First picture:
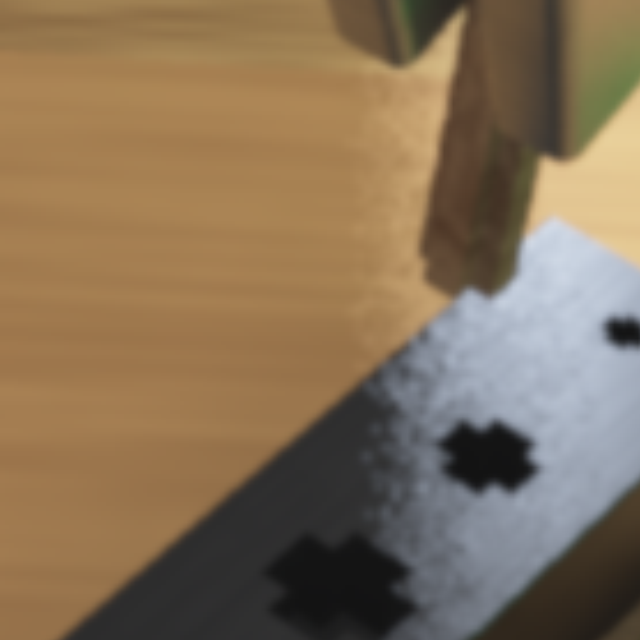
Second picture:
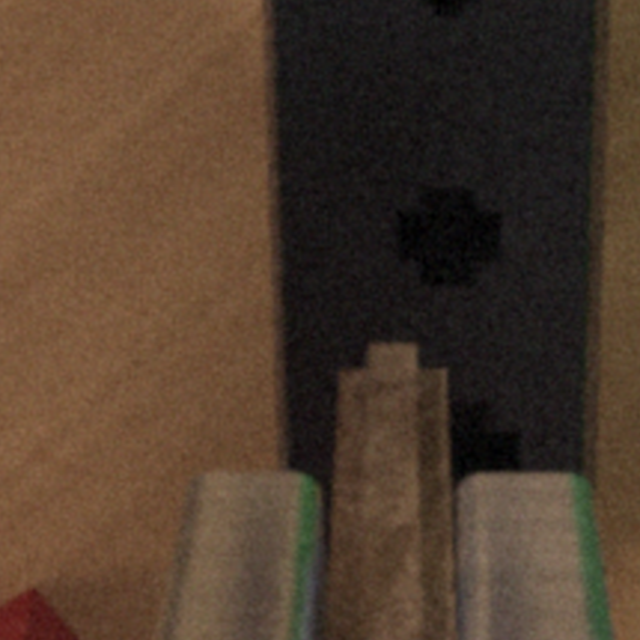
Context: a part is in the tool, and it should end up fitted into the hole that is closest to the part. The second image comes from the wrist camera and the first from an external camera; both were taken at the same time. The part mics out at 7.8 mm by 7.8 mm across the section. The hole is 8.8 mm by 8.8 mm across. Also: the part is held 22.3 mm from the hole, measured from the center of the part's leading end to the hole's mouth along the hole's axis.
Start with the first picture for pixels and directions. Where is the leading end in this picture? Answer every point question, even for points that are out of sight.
(466, 269)
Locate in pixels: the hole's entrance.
(487, 456)
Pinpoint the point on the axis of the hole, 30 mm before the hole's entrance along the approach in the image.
(533, 211)
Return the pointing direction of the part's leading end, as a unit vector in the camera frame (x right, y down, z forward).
[-0.04, 0.70, 0.71]
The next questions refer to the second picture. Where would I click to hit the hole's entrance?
(449, 237)
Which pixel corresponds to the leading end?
(393, 390)
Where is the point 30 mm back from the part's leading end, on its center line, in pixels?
(391, 617)
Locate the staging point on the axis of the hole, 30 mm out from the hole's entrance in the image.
(447, 411)
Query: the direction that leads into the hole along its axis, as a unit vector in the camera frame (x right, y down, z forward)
[0.00, -0.39, 0.92]
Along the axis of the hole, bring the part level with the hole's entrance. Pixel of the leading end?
(401, 264)
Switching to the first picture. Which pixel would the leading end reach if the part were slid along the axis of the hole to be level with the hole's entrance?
(435, 448)
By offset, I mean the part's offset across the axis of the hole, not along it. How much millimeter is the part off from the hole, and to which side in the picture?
4.7 mm to the left
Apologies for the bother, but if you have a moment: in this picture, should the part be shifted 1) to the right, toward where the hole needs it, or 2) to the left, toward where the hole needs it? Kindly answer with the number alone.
1
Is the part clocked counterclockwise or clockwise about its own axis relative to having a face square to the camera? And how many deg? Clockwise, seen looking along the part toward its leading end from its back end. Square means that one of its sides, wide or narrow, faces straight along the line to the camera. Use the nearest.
Clockwise, 28 degrees
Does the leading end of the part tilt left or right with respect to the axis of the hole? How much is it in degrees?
Left, 1 degree
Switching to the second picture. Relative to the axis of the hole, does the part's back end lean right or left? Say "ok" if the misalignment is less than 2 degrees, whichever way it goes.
ok
